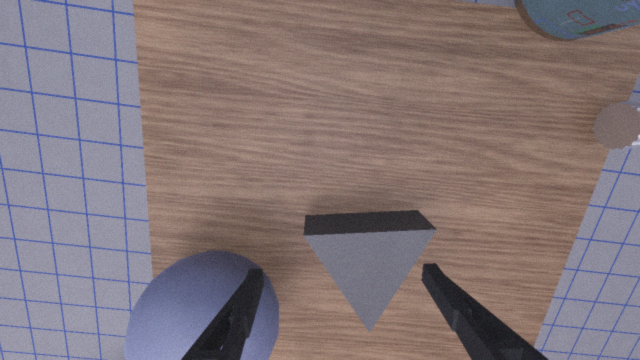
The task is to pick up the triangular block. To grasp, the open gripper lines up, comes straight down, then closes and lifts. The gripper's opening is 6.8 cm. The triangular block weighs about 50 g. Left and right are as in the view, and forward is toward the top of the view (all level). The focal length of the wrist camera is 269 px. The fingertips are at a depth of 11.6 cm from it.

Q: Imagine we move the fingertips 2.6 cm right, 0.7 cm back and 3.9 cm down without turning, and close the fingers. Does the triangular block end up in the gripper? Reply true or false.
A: false
